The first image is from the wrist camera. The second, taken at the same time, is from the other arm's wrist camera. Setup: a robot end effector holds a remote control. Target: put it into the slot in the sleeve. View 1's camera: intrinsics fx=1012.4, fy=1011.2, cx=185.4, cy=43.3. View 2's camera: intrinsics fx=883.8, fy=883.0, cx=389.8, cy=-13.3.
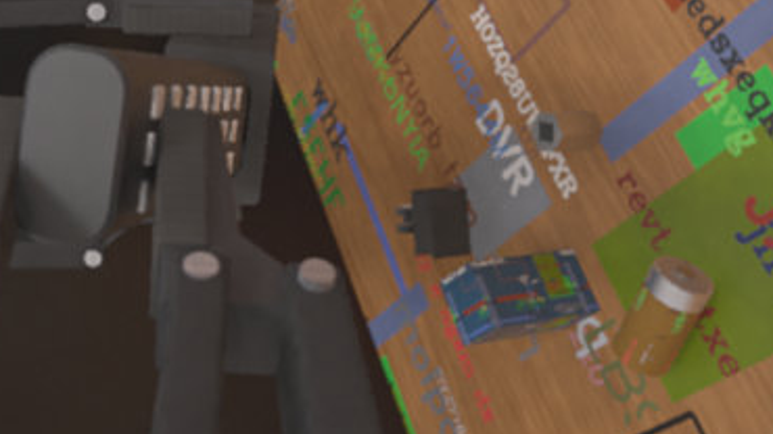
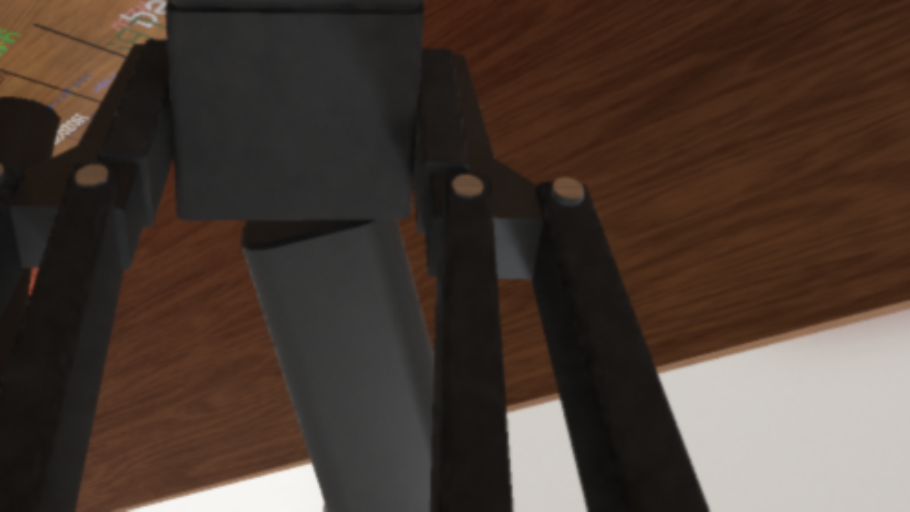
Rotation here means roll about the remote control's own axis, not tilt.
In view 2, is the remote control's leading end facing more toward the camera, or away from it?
toward

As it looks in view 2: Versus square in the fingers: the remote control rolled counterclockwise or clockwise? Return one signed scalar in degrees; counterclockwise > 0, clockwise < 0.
4
